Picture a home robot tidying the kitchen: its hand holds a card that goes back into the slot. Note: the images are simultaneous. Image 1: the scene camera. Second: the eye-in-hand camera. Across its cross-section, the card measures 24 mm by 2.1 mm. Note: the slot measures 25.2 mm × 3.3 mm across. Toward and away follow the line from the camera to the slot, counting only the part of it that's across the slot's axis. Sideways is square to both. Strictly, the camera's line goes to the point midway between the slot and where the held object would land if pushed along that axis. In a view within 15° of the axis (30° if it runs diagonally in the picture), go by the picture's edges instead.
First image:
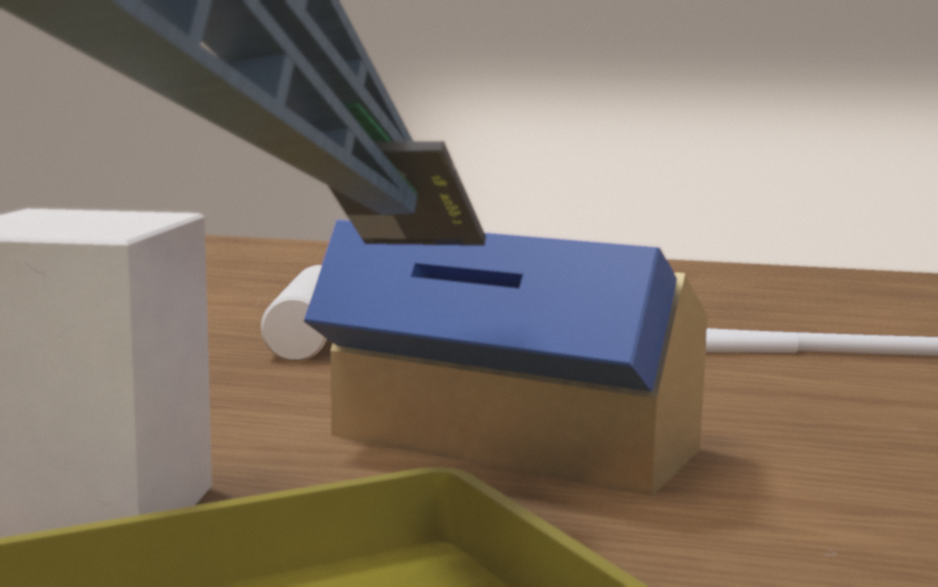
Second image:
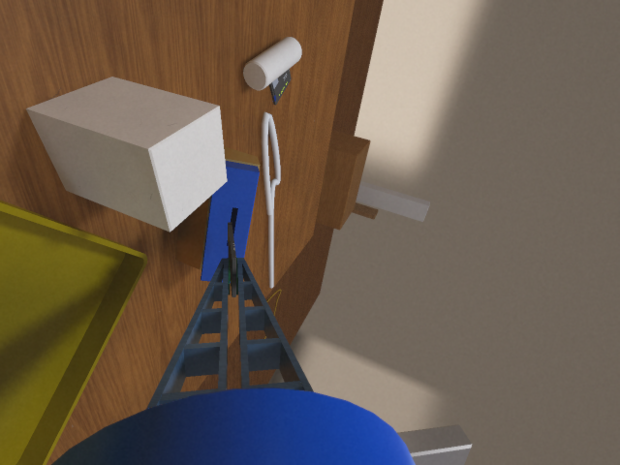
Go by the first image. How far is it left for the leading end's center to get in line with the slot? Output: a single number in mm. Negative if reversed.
-1.1
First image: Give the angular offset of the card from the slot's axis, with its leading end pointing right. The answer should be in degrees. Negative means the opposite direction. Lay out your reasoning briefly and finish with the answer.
Leading end at (425, 241)
10 mm back along its center line: (410, 214)
If it were straight, that would be at (402, 217)
The difference has a component of 8.1 px right
At about 5.47 px/mm, that's 8.1 / 5.47 = 1.5 mm
Its tail end leans asin(1.5 / 10) = 9° that way, so its leading end points left
Final answer: -9
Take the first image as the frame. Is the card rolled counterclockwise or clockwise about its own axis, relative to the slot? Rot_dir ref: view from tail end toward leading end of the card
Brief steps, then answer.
Across its leading end, its midline runs from (366, 240) to (486, 241)
Matched to the slot, that would run from (368, 232) to (484, 250)
So it's rolled about 9° counterclockwise
Final answer: counterclockwise
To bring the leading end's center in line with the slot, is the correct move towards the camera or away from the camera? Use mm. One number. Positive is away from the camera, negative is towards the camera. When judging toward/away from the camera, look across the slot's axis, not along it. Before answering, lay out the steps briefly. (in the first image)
The first image: leading end at (425, 241), slot at (465, 275)
The second image: leading end at (229, 241), slot at (232, 227)
Let g be the gap along the axis, d the offset away from the first image's camera, and s the offset to the right in the first image
s ≈ -1.1 mm
In the first image it looks 10.0 mm out along the axis: 0.56 g + 0.83 d = 10.0
In the second image it looks 7.4 mm out along the axis: 0.39 g - 0.67 d + 0.63 s = 7.4
Solving: g = 19.2 mm, d = -0.9 mm
Final answer: 0.9
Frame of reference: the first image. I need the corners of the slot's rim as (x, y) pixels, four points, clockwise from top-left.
(414, 262), (523, 273), (519, 288), (410, 277)
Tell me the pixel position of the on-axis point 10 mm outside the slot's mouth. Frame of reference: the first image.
(446, 254)
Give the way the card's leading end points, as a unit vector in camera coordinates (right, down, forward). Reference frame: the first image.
[0.24, 0.44, 0.86]
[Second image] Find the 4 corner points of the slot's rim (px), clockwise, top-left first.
(232, 207), (238, 208), (232, 246), (226, 245)
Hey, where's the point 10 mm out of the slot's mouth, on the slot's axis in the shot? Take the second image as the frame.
(232, 234)
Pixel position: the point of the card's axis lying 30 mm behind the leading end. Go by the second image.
(233, 275)
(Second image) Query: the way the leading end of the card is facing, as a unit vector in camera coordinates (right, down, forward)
[-0.24, -0.53, 0.81]
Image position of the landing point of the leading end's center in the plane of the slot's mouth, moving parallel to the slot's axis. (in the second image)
(229, 227)
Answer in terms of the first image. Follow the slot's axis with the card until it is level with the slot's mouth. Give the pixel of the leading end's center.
(464, 281)
